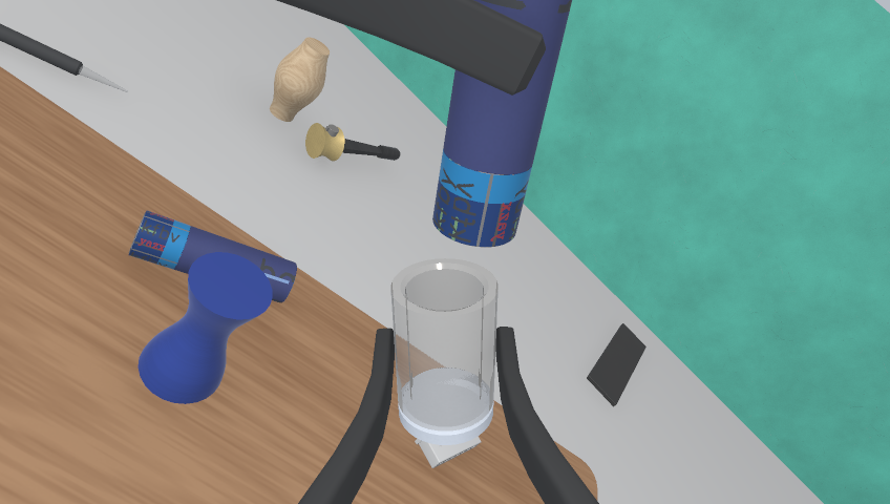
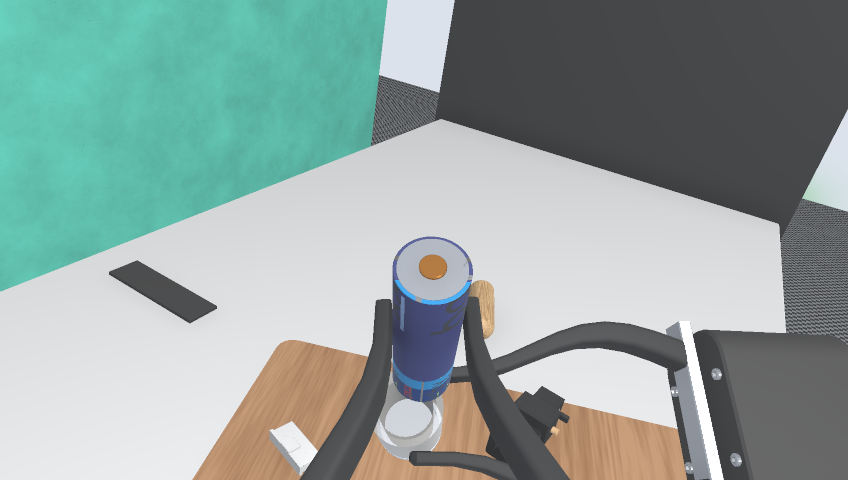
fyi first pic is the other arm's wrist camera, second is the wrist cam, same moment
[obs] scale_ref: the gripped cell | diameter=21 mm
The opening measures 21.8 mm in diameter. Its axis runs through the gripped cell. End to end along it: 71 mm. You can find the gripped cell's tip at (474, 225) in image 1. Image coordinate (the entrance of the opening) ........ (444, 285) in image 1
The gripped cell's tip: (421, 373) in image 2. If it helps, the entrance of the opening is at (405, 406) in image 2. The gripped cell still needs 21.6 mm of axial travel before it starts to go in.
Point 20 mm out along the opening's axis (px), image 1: (443, 219)
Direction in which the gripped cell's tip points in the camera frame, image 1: [-0.14, 0.83, 0.53]
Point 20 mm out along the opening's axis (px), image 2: (402, 396)
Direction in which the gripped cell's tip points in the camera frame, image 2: [-0.04, 0.58, 0.81]
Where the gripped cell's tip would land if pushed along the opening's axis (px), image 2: (422, 387)
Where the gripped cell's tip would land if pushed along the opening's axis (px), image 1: (473, 298)
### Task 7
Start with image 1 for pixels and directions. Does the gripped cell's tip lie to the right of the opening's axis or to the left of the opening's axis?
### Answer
Right
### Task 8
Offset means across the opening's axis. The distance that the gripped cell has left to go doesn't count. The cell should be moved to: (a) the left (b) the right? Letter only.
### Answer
a
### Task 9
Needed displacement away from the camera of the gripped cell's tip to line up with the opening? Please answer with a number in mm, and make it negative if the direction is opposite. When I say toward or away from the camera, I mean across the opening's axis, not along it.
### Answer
6.4
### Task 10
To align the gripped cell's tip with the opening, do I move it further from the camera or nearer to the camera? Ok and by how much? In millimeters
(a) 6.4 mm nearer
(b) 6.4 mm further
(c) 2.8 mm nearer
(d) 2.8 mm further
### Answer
b
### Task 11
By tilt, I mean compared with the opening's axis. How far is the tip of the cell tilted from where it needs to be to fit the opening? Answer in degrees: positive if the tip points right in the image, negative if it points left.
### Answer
-9°
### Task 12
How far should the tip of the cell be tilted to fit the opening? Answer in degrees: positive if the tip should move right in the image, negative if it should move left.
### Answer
+9°
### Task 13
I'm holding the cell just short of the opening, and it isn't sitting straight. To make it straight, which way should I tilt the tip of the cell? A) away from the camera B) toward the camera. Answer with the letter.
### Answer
B
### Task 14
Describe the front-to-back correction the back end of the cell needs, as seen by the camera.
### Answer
Leaning away from the camera
